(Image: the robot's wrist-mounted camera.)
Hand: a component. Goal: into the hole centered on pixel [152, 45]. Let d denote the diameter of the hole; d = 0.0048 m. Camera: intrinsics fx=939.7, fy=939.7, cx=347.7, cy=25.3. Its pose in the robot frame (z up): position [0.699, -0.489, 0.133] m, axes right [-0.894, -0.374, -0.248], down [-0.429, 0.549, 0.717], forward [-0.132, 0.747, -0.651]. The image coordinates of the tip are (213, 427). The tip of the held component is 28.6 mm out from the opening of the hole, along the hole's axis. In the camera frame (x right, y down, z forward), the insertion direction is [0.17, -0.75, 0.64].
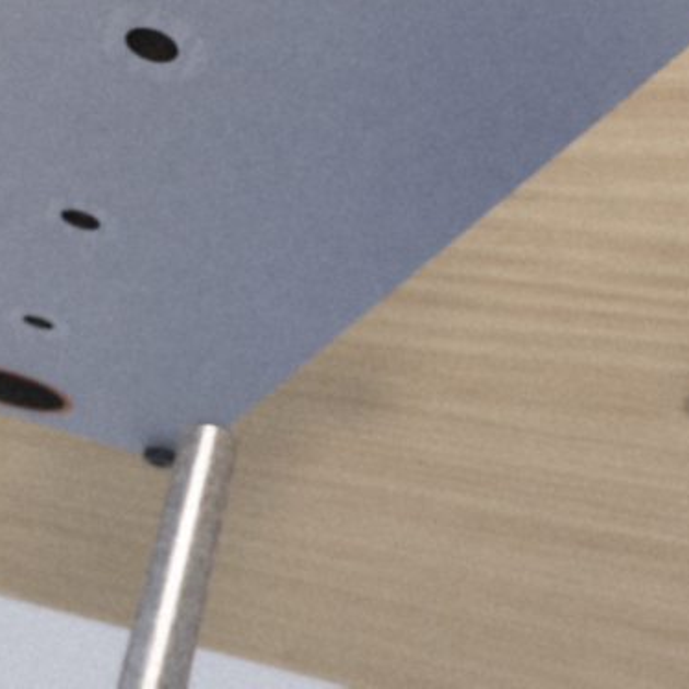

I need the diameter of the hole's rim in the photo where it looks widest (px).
56 px

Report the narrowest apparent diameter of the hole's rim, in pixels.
32 px

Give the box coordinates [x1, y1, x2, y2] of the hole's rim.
[125, 26, 178, 62]

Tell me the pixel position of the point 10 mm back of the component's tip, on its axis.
(174, 594)

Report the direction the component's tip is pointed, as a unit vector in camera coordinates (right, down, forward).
[0.14, -0.73, 0.66]

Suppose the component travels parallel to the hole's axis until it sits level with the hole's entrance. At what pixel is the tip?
(299, 92)

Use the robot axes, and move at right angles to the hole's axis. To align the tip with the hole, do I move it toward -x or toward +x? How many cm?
+x, 1.33 cm

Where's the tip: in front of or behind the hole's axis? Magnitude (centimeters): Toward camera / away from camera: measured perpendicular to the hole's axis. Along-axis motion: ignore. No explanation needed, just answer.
Behind, 0.01 cm

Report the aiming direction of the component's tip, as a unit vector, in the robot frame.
[0.10, 0.04, -0.99]

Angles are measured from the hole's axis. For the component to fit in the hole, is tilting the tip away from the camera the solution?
No

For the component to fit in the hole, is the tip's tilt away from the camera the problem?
Yes

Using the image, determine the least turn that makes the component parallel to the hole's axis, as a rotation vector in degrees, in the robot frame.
[-2, 1, 0]
